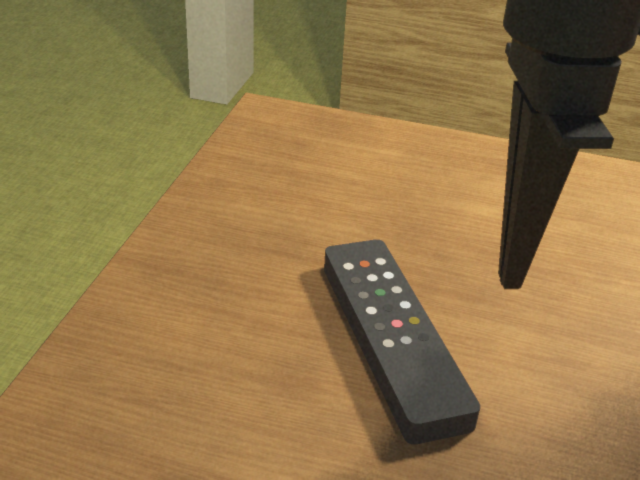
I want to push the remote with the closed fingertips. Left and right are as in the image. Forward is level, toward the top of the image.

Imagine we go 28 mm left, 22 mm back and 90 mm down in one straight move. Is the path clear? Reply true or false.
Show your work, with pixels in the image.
Path of the gripper's tip: (508, 283) to (443, 418)
Height above the table: 87 mm to -3 mm
After 74 mm, a finger hits the remote at (464, 388).
Answer: false
